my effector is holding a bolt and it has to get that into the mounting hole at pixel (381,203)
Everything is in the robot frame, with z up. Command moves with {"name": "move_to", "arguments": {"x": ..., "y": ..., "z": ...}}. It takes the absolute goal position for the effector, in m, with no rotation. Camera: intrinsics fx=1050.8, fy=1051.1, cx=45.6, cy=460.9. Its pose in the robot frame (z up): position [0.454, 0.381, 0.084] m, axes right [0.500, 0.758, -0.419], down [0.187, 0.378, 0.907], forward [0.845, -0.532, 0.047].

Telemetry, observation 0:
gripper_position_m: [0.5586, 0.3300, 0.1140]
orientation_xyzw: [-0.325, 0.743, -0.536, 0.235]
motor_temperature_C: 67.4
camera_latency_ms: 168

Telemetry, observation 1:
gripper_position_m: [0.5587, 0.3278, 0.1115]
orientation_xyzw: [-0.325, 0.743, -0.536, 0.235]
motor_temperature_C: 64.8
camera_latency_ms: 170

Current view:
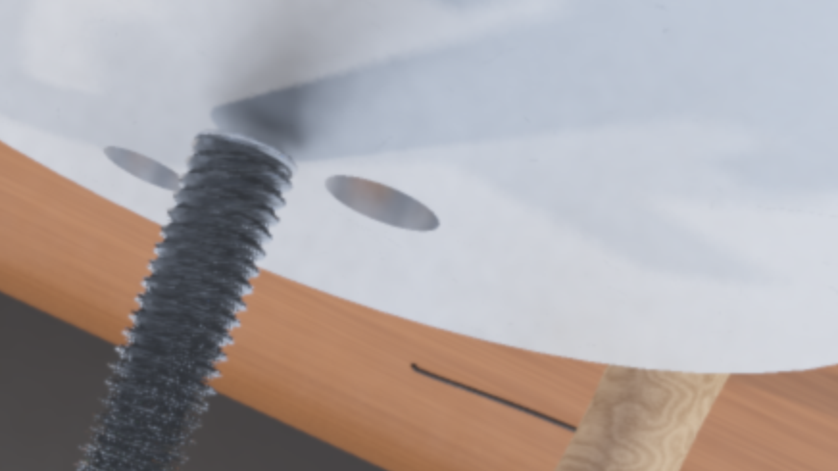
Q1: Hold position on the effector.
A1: {"name": "move_to", "arguments": {"x": 0.5587, "y": 0.3278, "z": 0.1115}}
